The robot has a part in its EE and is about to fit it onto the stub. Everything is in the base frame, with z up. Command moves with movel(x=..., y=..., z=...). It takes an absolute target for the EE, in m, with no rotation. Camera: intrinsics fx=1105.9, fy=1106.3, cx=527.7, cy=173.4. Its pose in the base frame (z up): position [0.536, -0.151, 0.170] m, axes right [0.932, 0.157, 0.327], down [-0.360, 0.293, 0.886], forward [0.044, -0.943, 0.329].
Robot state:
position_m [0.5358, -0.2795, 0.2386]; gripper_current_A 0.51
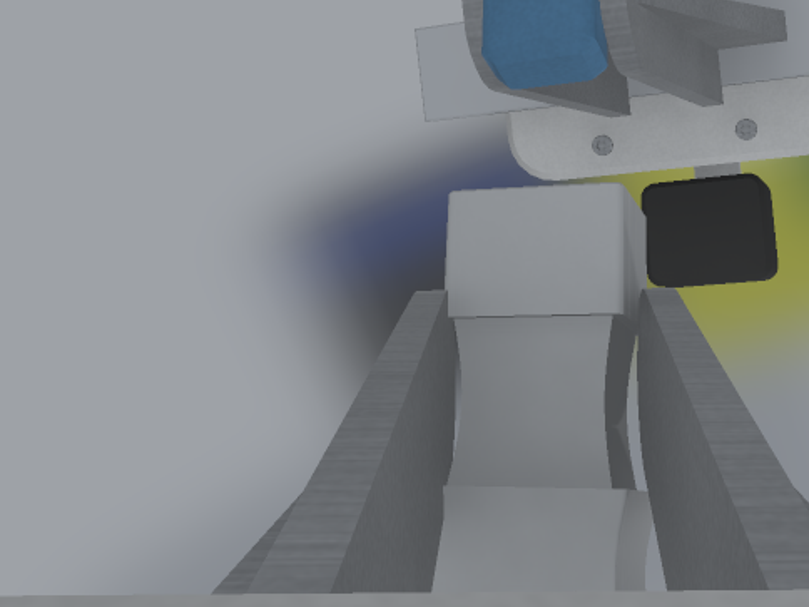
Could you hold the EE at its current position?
movel(x=0.5358, y=-0.2795, z=0.2386)
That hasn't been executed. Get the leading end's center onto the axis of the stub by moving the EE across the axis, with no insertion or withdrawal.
movel(x=0.5348, y=-0.2825, z=0.2409)
